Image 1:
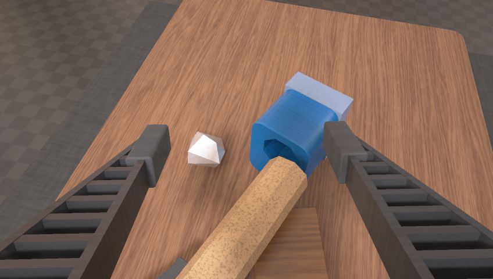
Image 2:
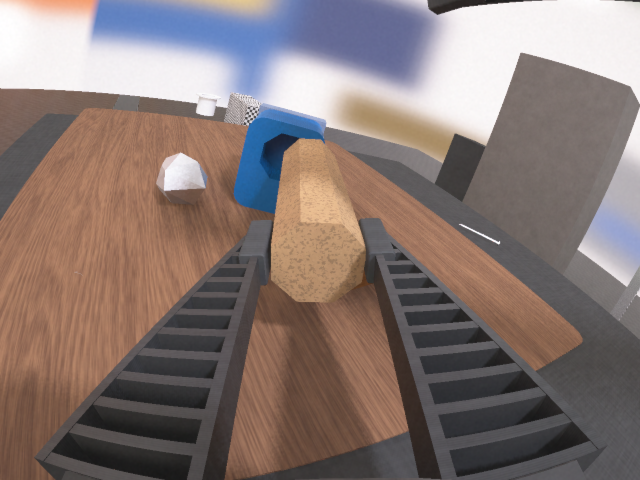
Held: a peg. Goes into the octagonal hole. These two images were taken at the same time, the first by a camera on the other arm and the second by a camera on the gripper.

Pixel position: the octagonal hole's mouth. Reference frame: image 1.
[280, 155]

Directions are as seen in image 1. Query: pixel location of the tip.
[288, 172]

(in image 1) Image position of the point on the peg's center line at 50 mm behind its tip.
[253, 220]

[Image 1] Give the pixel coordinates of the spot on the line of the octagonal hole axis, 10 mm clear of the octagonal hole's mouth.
[273, 163]

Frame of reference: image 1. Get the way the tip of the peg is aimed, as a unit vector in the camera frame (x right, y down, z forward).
[0.57, -0.65, 0.50]

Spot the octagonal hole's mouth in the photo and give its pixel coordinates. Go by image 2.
[285, 158]

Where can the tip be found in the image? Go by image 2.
[308, 163]

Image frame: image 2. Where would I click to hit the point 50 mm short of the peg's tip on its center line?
[311, 189]

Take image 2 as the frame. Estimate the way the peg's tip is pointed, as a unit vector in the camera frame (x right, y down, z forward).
[-0.05, -0.48, 0.87]

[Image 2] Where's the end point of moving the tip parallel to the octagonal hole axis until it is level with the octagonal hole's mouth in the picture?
[308, 158]

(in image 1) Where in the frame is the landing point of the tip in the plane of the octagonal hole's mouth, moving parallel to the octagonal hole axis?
[297, 161]

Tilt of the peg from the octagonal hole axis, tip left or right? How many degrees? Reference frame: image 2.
left, 1°

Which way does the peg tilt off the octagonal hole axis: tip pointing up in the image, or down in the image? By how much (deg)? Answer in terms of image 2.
up, 2°

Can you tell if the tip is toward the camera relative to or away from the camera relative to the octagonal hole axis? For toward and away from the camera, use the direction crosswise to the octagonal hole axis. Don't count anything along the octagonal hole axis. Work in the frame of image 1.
toward
